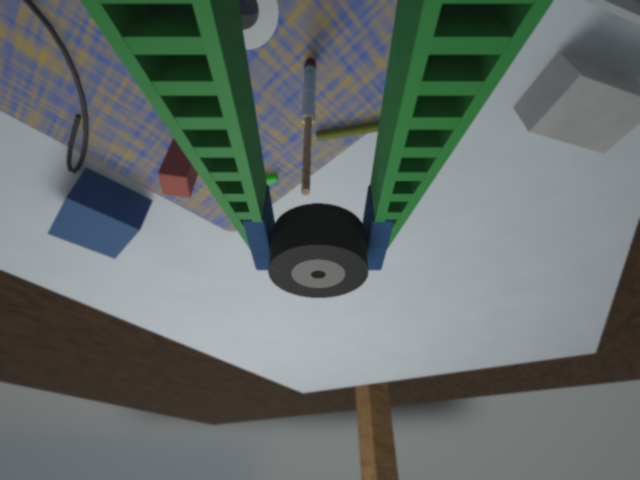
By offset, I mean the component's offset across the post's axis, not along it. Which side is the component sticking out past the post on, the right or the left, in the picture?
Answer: right
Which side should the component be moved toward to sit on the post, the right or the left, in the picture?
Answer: left
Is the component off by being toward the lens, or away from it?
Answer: Toward the lens, 4.5 mm.
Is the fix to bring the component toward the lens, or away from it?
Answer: Away from the lens, 4.5 mm.
